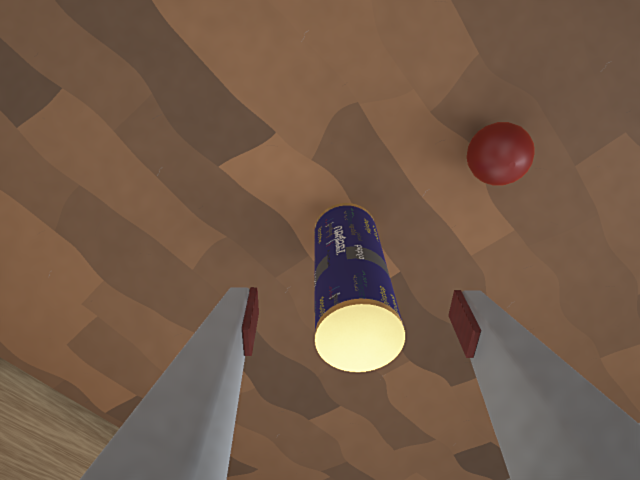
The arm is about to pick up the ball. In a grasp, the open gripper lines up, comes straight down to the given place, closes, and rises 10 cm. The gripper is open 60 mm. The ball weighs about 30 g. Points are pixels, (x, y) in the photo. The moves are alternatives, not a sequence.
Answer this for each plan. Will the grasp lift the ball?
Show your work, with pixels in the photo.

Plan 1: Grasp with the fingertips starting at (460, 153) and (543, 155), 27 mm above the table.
Way in: clear.
The fingers overlap it by 19 mm from their tips.
Width at the pads: 44 mm
Once gripped, the pads press on it about 10° from head-on.
Weight: about 30 g
Center of mass: (499, 154), 1 mm horizontally from the middle of where it's gripped
The pads can hold that.
Answer: Yes

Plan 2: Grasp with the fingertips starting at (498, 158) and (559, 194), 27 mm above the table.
Way in: a finger hits the ball at (512, 161).
Answer: No

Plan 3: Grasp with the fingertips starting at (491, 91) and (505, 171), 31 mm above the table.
Way in: a finger hits the ball at (514, 176).
Answer: No

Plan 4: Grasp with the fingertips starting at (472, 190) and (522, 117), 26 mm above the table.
Way in: clear.
The fingers overlap it by 20 mm from their tips.
Width at the pads: 44 mm
Once gripped, the pads press on it about 10° from head-on.
Weight: about 30 g
Center of mass: (499, 154), 3 mm horizontally from the middle of where it's gripped
The pads can hold that.
Answer: Yes

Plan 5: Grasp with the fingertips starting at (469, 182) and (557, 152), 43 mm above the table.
Way in: clear.
The fingers overlap it by 3 mm from their tips.
They meet a corner or a slope.
That's too steep for friction to hold.
Answer: No

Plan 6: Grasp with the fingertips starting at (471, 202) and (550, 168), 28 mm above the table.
Way in: clear.
The fingers overlap it by 6 mm from their tips.
They only catch its edge, so the first finger pushes it aside.
Answer: No
